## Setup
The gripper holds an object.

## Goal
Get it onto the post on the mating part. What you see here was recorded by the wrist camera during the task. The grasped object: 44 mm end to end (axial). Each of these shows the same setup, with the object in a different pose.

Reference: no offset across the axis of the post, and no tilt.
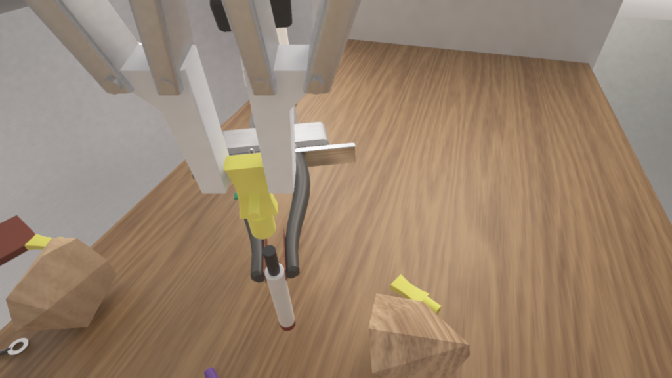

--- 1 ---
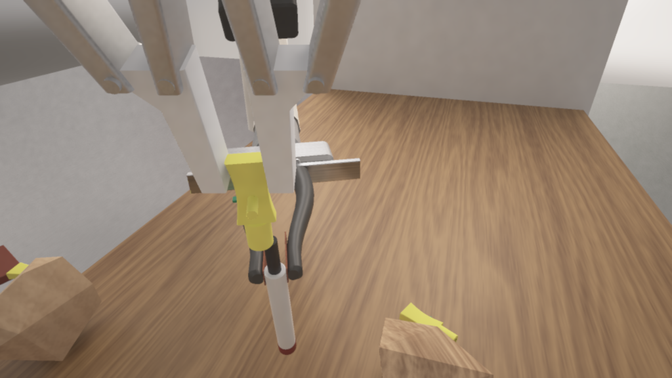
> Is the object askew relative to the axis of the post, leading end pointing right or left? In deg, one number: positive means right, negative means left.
-1
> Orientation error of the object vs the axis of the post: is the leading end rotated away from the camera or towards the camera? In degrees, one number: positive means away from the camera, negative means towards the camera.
-3
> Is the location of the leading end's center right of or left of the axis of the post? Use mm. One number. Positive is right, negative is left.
-4
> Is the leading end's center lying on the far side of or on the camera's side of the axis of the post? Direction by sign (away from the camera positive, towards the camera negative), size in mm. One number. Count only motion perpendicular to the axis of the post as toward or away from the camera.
0
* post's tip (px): (269, 240)

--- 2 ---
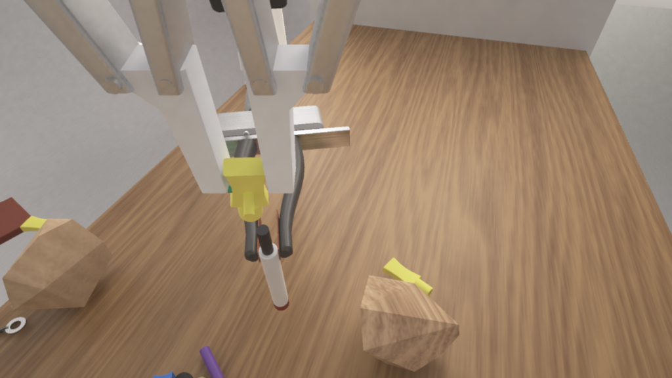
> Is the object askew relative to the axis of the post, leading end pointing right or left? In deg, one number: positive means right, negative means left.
-4
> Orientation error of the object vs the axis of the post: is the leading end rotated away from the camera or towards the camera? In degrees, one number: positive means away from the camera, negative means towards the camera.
+16
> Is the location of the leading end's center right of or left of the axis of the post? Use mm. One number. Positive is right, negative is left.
-3
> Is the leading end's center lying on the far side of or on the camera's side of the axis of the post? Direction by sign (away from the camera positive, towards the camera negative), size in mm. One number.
+1
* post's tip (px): (262, 229)

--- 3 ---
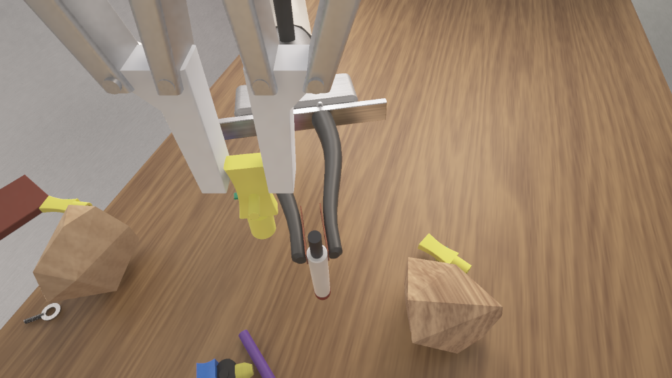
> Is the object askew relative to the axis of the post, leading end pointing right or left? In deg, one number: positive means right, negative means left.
-4
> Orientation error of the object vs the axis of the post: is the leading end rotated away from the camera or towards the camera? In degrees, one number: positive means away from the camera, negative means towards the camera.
-10
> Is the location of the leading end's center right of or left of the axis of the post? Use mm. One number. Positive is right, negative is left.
-21
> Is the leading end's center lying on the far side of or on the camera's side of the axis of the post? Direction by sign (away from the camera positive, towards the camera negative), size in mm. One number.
+10
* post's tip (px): (314, 236)

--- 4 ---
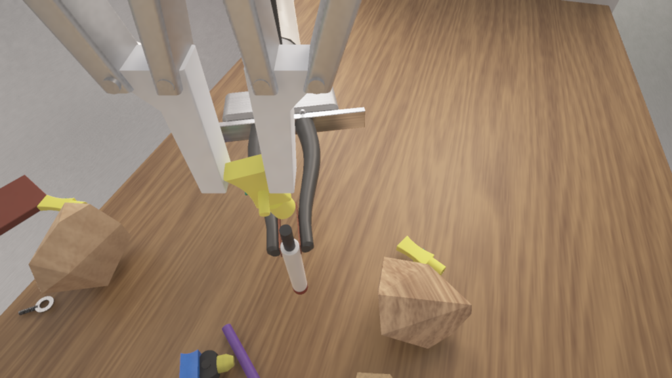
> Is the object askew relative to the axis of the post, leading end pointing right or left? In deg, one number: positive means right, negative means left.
+14
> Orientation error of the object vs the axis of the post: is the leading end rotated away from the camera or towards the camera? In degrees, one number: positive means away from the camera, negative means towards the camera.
+5
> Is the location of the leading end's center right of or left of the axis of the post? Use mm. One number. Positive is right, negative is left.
+2
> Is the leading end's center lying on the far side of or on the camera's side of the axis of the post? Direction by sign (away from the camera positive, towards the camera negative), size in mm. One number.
+2
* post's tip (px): (285, 230)

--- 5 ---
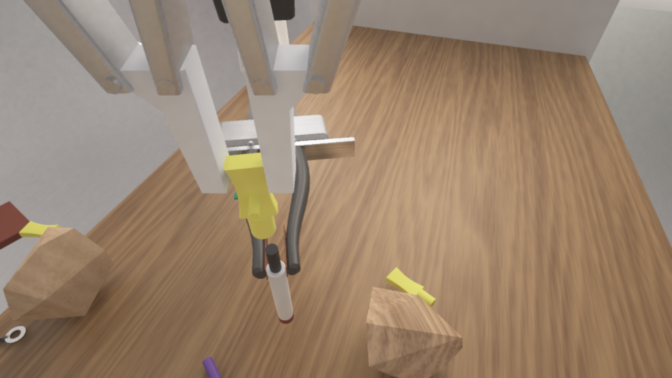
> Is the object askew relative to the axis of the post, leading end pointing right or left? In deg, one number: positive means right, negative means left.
+1
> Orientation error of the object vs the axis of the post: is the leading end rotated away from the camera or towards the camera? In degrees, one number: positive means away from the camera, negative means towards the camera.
-3
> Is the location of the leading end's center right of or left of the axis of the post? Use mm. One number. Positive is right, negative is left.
-2
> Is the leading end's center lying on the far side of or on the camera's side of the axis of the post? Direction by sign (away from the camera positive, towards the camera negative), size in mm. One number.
0
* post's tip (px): (271, 249)
